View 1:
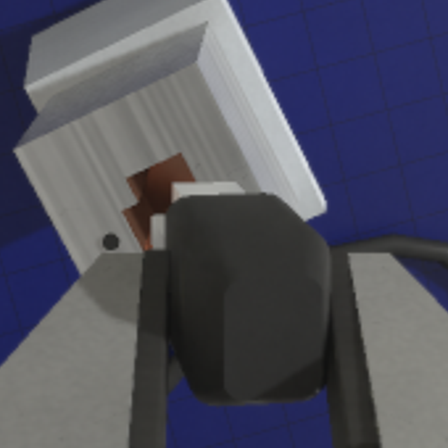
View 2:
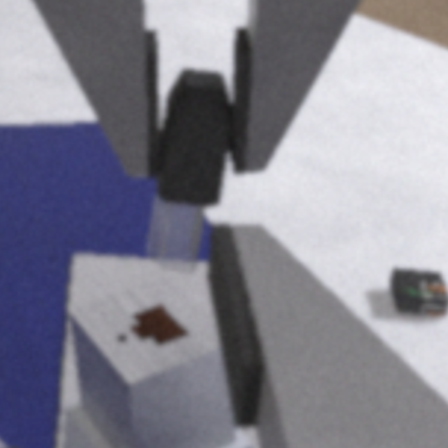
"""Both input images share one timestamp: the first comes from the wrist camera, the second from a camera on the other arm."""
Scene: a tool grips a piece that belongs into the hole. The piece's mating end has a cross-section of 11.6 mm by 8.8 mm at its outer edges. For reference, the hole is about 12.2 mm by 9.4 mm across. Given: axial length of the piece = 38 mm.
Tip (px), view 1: (203, 236)
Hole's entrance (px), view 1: (176, 211)
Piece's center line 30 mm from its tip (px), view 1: (255, 312)
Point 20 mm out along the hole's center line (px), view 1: (162, 269)
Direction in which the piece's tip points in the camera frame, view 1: [-0.15, -0.16, 0.98]
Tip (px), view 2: (175, 258)
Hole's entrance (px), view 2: (159, 324)
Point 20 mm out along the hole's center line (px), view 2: (154, 243)
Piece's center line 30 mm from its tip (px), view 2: (198, 117)
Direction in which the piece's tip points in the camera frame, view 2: [-0.10, 0.91, 0.39]
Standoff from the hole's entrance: 14.7 mm
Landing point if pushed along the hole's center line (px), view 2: (178, 317)
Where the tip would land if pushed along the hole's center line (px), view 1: (210, 196)
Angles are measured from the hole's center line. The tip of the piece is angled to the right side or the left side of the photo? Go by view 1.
It is angled to the left side.
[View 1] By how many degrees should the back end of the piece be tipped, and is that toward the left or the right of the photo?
10°, toward the left.
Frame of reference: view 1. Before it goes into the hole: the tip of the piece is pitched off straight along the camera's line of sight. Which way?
Away from the lens
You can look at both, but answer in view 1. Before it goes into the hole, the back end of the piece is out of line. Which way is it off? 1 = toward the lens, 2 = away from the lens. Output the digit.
1
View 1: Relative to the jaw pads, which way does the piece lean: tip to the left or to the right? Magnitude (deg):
Left, 9 deg
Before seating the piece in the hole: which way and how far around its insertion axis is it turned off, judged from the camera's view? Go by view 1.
clockwise 26°
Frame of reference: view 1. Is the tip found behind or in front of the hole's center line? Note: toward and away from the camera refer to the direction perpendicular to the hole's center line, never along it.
In front
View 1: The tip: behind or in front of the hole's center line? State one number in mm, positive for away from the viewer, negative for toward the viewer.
-2.6
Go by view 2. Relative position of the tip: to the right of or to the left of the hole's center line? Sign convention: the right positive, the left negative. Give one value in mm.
3.9
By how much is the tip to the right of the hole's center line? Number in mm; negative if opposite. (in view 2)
3.9
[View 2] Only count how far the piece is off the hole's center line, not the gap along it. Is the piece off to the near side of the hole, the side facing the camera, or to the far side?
far
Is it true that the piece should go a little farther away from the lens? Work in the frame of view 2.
No
